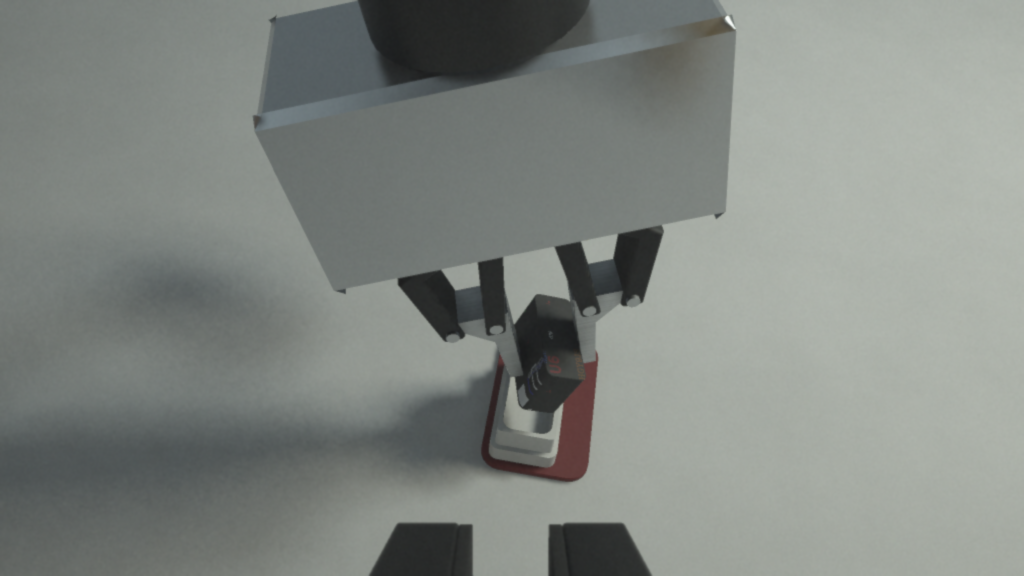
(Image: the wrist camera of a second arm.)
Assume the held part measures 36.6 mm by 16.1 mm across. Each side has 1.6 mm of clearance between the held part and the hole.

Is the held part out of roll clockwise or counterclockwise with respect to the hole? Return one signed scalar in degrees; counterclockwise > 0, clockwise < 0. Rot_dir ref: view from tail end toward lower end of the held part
16
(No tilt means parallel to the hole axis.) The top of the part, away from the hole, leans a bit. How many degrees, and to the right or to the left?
19° to the right
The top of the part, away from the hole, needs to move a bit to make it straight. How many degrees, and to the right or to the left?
19° to the left
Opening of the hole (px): [533, 388]
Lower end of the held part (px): [531, 370]
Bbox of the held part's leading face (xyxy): [507, 328, 557, 414]
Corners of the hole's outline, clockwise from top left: [516, 345], [562, 353], [551, 435], [501, 427]
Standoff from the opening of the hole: 12.3 mm
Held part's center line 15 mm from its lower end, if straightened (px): [536, 347]
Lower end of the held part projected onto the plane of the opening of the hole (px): [528, 388]
